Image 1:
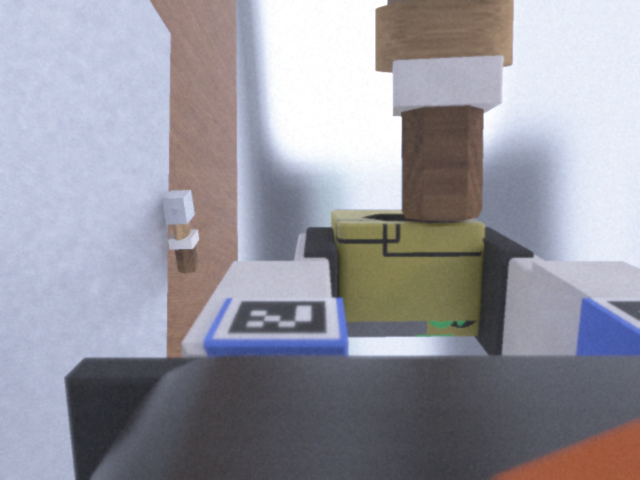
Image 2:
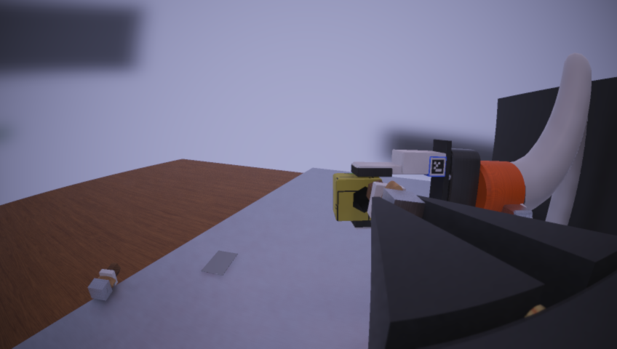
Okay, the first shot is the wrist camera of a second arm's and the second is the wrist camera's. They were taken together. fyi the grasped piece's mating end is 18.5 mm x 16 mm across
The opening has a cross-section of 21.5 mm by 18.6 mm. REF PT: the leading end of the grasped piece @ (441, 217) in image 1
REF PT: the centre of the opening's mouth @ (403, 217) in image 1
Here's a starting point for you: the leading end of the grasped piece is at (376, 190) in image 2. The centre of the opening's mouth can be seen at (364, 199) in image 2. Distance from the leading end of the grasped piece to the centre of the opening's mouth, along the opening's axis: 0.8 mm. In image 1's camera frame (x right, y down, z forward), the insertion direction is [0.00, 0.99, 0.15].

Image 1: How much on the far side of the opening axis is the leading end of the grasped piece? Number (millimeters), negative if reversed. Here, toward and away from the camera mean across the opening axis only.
-7.2

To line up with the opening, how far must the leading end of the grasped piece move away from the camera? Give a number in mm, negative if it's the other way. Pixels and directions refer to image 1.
7.2

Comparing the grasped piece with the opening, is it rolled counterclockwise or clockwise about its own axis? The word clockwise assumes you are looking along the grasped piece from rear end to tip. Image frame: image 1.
clockwise

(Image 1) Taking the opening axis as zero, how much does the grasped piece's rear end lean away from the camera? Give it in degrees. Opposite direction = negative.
1

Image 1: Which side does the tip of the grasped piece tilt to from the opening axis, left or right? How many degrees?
right, 1°

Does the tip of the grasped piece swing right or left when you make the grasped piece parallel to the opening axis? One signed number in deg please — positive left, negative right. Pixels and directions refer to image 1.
1

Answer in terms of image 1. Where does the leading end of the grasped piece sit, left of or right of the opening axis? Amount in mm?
right, 9.0 mm

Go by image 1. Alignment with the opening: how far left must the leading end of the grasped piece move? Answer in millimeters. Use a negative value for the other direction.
9.0
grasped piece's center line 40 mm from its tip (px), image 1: (442, 40)
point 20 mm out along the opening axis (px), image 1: (405, 136)
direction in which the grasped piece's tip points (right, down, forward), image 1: [0.02, 0.99, 0.12]
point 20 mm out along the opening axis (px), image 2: (370, 207)
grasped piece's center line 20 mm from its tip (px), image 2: (383, 197)
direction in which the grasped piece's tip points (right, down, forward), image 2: [0.03, -0.19, 0.98]
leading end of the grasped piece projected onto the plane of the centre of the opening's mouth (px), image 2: (376, 190)
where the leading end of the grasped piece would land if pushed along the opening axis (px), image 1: (441, 221)

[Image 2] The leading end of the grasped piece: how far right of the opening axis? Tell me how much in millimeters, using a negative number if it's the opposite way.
8.9

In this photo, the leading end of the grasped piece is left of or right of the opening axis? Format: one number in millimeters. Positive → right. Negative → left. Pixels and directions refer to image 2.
8.9

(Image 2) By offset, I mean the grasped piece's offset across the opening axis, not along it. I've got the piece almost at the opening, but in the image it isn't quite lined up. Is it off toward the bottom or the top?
top

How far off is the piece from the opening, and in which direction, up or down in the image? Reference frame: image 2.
7.4 mm up
